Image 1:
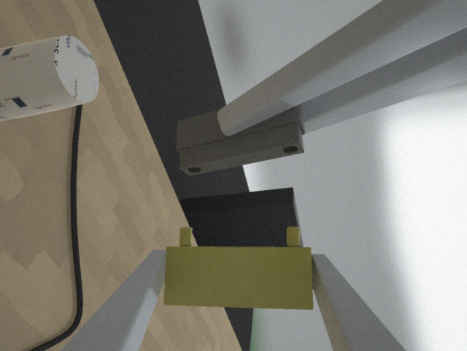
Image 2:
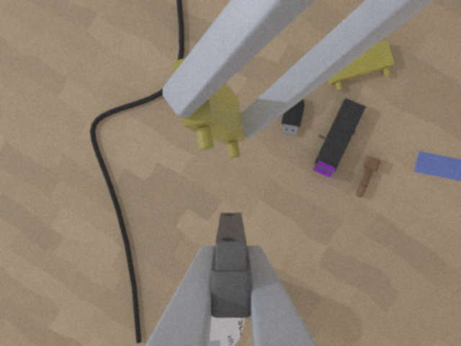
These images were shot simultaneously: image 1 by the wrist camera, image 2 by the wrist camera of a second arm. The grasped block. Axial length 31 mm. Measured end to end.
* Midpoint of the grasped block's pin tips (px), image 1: [238, 227]
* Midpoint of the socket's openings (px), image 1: [239, 160]
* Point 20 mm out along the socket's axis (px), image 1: [242, 204]
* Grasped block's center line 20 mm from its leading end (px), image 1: [238, 277]
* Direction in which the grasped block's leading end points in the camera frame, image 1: [0.01, -0.98, 0.21]
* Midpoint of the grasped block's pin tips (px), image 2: [223, 154]
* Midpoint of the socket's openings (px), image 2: [231, 224]
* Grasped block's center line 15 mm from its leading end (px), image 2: [217, 118]
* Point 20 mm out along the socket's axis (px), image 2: [231, 175]
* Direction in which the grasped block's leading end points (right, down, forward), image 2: [0.16, 0.98, -0.07]
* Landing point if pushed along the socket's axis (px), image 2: [223, 223]
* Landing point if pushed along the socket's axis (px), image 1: [235, 164]
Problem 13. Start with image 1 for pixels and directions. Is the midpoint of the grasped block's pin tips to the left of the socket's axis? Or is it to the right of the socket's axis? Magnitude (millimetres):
2.1 mm left
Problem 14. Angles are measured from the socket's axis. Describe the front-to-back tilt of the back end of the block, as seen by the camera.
Leaning away from the camera
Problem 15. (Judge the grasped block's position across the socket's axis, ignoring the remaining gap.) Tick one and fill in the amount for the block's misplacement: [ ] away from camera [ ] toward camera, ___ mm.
Away from camera, 4.1 mm
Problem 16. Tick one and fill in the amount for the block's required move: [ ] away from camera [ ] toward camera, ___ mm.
Toward camera, 4.1 mm
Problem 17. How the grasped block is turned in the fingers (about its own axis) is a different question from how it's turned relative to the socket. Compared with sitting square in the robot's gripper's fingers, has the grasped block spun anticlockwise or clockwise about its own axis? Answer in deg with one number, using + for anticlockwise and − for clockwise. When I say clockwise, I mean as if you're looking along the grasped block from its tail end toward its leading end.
8
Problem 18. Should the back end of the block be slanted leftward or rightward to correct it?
It should be slanted rightward.
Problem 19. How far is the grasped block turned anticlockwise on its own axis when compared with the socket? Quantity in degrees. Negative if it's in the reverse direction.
-13
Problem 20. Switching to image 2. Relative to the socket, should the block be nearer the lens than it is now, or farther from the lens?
Nearer
